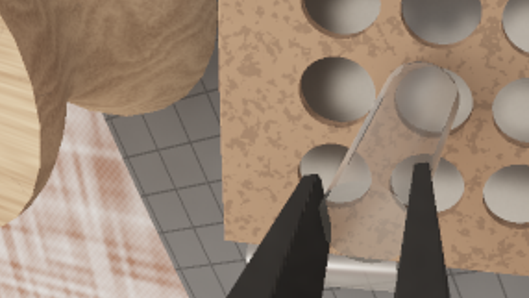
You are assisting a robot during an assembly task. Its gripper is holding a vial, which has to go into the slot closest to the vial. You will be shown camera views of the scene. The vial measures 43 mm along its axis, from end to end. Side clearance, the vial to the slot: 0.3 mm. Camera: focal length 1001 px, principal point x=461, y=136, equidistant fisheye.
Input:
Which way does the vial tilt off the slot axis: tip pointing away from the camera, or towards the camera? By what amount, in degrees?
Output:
Towards, 1.4 degrees

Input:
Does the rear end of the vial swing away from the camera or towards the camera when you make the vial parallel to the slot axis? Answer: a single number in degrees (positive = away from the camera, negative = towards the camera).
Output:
-1.4

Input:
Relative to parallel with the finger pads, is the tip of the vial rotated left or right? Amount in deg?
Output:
Right, 8.8 degrees

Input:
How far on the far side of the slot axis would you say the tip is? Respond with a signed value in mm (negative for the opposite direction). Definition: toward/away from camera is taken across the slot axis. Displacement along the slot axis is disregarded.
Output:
-1.9

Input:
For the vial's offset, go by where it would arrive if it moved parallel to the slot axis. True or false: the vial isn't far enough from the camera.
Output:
True

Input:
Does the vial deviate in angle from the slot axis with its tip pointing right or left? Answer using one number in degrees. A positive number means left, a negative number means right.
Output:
-4.8

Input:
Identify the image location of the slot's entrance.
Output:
x=433, y=102

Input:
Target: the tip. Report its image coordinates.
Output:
x=422, y=94

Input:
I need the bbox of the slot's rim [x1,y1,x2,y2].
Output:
[394, 66, 472, 137]

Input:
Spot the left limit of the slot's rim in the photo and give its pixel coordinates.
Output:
x=395, y=93

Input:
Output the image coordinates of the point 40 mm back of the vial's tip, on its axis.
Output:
x=369, y=213

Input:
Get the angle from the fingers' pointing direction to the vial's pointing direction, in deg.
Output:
8.8 degrees

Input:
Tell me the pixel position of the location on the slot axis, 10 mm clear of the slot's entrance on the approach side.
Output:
x=427, y=128

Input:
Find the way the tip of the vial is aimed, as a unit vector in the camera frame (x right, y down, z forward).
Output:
[0.16, -0.46, 0.87]

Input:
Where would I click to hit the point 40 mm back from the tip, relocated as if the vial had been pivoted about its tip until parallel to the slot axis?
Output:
x=393, y=213

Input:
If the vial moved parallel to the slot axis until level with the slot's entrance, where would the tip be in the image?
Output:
x=423, y=90
